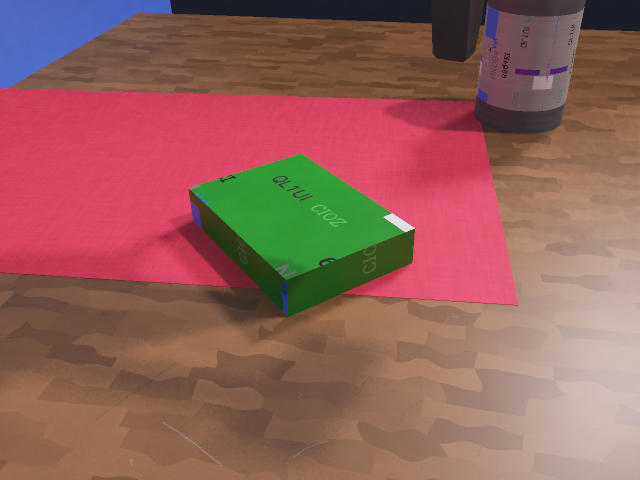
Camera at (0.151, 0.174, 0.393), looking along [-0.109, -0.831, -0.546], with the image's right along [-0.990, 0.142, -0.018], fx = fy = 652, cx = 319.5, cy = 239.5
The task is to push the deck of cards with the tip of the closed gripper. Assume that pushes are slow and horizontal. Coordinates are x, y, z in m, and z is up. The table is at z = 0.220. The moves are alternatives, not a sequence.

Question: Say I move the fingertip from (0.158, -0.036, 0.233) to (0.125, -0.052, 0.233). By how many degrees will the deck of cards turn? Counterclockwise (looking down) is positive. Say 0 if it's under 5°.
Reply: 19

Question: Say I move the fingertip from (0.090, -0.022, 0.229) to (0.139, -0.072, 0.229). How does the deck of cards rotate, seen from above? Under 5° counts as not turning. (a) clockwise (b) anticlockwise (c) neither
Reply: a

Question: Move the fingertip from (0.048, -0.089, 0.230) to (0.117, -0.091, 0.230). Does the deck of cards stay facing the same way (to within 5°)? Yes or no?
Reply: Yes

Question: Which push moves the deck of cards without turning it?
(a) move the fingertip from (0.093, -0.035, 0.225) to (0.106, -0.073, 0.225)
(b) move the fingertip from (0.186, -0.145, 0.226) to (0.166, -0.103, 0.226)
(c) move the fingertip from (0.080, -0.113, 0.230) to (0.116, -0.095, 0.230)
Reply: (c)

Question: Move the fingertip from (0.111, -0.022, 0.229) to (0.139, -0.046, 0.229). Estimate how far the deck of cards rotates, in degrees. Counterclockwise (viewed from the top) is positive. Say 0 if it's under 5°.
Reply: -15

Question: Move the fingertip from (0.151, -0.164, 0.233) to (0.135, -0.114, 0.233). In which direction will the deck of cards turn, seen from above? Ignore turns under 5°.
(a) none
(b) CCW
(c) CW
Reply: a

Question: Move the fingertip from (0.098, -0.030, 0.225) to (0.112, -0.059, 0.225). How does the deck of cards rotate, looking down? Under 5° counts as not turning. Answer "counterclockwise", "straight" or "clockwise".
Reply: straight

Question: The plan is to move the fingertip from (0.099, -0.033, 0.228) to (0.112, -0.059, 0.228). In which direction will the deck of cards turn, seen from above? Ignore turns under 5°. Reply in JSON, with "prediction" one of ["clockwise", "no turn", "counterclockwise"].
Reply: {"prediction": "no turn"}
